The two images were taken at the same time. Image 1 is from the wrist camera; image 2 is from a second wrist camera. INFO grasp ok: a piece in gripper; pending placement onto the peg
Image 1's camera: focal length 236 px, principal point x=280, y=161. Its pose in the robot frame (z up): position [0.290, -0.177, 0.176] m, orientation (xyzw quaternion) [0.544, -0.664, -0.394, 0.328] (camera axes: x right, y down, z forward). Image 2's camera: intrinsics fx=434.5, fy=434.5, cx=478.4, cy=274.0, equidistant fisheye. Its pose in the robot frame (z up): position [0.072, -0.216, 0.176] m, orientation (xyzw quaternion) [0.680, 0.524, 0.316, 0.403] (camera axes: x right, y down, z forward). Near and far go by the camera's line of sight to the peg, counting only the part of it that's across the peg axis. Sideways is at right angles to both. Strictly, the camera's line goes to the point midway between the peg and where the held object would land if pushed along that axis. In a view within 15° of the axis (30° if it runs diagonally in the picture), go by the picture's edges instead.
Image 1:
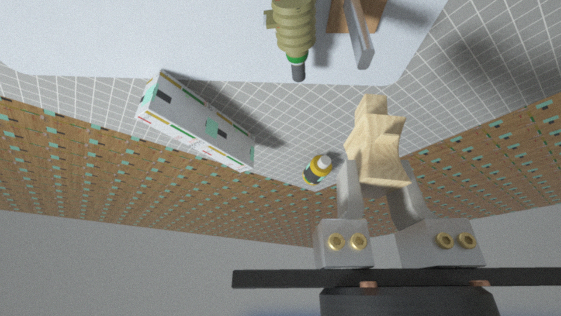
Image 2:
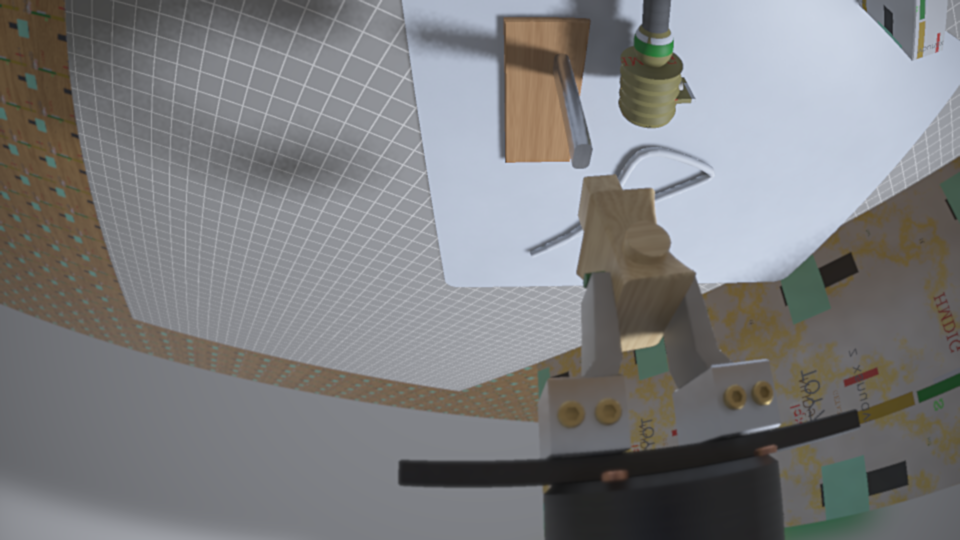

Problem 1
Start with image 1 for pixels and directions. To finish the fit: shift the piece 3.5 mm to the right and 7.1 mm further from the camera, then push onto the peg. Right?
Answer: No. That move goes the wrong way. Tilt the piece's tail end 10° to the right and 5° nearer to the camera, pivoting on its leading end. Move the piece 3.5 mm to the right and 7.1 mm nearer to the camera. Then push it straight on.
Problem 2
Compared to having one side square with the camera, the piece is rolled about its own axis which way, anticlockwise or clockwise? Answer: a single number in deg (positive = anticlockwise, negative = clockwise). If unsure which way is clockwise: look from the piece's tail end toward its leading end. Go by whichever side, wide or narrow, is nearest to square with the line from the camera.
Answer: -21
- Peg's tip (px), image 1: x=365, y=59
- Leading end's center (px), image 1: x=369, y=104
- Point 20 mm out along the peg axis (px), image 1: x=372, y=86
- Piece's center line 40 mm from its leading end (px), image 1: x=371, y=175
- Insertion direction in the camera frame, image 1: [-0.01, -0.88, 0.47]
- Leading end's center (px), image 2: x=596, y=195
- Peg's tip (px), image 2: x=582, y=156
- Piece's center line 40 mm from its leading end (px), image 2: x=636, y=296
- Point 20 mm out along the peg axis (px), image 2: x=590, y=198
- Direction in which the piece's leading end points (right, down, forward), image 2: [-0.11, -0.79, 0.61]
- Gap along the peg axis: 24.8 mm
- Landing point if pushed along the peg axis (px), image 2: x=584, y=141
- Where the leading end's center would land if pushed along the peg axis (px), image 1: x=361, y=71
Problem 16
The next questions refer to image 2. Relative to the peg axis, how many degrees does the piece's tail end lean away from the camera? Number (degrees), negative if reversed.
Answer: -7
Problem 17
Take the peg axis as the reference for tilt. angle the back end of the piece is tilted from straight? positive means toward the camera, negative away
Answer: +7°
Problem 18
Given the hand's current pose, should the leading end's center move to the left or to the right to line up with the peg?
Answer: Left
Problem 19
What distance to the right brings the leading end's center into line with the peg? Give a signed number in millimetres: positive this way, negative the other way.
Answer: -2.0
